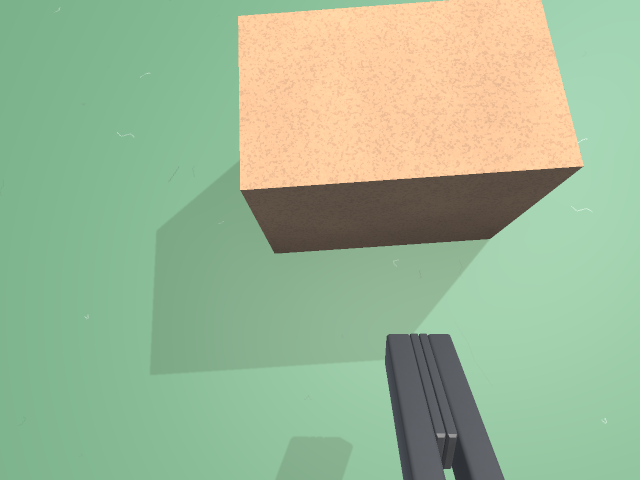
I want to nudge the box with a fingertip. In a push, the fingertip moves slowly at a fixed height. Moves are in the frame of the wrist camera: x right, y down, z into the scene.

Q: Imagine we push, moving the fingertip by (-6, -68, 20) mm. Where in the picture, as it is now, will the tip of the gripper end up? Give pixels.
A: (386, 126)

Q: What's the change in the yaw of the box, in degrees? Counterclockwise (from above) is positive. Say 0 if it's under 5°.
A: 0

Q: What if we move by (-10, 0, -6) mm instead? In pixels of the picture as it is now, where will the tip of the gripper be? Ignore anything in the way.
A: (385, 353)
